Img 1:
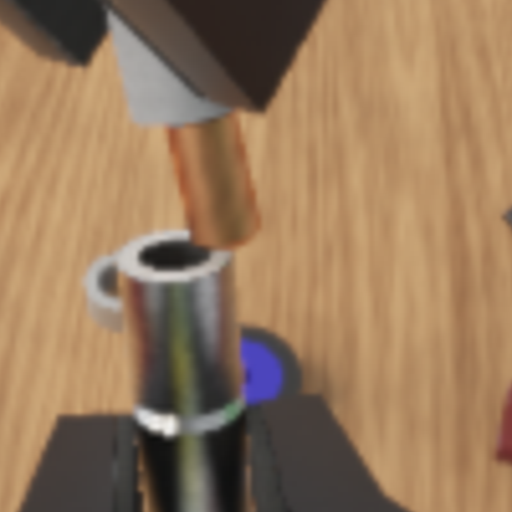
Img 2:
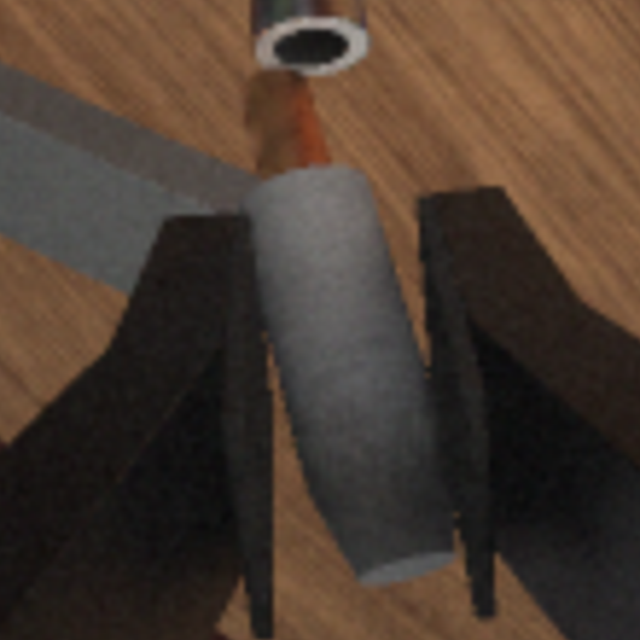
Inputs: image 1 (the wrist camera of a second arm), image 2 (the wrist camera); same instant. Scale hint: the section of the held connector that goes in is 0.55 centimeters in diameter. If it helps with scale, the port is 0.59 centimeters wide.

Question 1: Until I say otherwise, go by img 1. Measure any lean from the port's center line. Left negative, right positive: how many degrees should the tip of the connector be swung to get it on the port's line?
-8°

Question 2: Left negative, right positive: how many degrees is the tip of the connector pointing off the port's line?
8°

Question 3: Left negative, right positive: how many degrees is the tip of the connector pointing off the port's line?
8°

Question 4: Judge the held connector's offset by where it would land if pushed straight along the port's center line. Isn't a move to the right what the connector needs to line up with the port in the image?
No

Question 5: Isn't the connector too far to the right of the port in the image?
Yes

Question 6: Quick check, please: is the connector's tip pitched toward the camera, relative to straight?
Yes

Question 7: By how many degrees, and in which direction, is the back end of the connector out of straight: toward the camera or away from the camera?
5°, away from the camera

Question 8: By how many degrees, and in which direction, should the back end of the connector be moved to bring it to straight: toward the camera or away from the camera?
5°, toward the camera
